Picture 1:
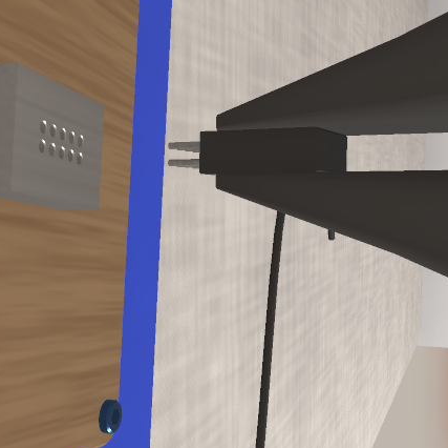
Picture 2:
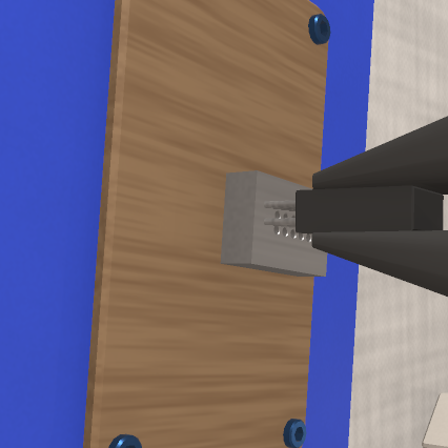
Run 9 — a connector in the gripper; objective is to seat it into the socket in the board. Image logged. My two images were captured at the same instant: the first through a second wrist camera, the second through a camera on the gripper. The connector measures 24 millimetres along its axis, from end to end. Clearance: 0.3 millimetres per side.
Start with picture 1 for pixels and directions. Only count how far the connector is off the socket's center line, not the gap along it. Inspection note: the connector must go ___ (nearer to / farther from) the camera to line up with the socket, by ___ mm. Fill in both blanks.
Nearer to, 18.7 mm
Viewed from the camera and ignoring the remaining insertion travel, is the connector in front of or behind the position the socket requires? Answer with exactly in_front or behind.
behind
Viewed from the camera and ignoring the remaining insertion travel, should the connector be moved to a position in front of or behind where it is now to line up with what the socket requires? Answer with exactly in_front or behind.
in_front
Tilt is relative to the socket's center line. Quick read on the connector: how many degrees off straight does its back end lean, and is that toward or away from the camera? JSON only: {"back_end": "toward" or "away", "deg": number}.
{"back_end": "toward", "deg": 7.3}
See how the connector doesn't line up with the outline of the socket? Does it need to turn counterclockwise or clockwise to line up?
clockwise
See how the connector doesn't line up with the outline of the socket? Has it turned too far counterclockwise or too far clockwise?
counterclockwise
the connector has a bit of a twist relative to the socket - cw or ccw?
ccw
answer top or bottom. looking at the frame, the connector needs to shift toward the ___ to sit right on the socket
top
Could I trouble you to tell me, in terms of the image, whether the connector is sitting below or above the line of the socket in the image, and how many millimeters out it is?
Below, 2.1 mm
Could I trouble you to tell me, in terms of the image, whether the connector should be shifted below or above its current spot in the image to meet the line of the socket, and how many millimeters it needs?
Above, 2.1 mm
